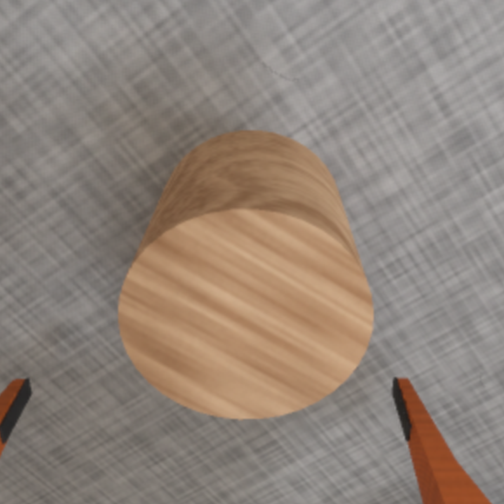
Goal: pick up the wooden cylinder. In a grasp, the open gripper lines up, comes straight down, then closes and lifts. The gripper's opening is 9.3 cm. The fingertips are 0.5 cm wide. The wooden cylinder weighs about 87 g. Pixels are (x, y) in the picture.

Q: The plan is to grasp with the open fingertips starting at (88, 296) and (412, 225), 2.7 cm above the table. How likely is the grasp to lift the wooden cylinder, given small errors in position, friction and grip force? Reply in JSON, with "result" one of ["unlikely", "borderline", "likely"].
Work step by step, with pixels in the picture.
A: Way in: clear.
The fingers overlap it by 2.7 cm from their tips.
Width at the pads: 5.7 cm
Once gripped, the pads press on it head-on.
Weight: about 87 g
Center of mass: (249, 260), 0.1 cm horizontally from the middle of where it's gripped
The pads can hold that.
Answer: {"result": "likely"}
